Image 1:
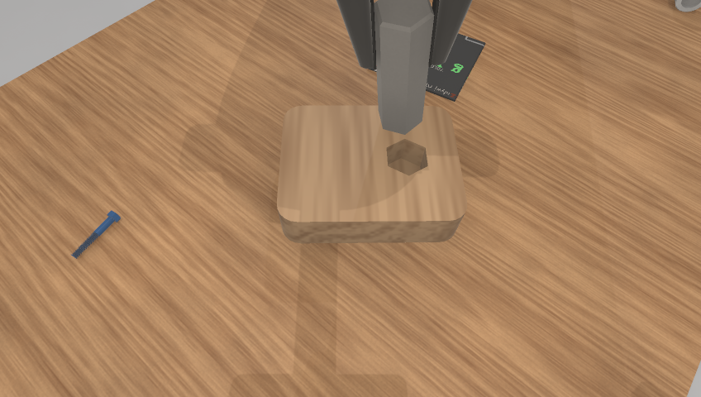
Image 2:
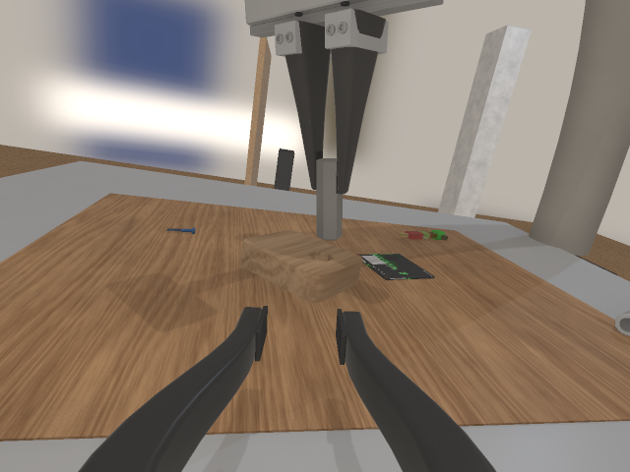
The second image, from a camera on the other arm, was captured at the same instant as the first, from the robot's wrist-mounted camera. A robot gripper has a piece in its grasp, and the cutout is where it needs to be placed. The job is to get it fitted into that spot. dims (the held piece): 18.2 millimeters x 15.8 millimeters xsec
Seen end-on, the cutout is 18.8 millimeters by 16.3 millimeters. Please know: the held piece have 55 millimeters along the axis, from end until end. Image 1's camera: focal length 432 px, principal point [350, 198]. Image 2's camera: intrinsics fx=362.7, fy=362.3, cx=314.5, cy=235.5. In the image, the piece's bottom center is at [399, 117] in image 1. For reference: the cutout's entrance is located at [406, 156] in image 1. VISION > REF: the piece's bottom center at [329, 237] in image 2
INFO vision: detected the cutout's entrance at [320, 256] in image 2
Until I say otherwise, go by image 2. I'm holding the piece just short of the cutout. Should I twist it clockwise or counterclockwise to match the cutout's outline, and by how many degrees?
Clockwise, 8 degrees.
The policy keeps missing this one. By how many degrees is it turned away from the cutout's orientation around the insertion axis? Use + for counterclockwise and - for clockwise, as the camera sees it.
8°
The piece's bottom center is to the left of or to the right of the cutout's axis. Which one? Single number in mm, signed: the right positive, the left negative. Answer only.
3
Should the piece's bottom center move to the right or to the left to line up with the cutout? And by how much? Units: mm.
left, 3 mm
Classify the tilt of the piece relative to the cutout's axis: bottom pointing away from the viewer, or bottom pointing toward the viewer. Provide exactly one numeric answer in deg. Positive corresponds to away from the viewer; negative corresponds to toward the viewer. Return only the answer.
2
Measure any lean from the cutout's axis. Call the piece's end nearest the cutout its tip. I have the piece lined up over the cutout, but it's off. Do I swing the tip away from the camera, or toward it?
Toward the camera.
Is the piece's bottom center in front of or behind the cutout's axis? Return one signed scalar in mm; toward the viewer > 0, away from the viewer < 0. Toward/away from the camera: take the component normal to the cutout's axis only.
-11
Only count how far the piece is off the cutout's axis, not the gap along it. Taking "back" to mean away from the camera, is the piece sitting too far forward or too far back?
too far back
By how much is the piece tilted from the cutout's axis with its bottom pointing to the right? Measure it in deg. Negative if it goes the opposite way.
9
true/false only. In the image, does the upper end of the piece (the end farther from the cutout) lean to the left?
true
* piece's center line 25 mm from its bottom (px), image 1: [401, 75]
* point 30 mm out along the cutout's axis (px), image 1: [418, 105]
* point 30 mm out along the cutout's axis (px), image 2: [328, 214]
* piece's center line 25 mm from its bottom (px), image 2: [329, 203]
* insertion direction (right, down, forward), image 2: [-0.16, 0.94, 0.29]
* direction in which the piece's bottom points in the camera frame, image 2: [0.00, 0.95, 0.33]
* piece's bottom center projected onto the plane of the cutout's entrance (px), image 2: [326, 251]
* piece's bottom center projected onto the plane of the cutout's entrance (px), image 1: [396, 135]
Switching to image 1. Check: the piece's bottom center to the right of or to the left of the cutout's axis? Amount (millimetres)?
left, 6 mm
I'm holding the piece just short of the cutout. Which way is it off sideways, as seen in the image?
Left.
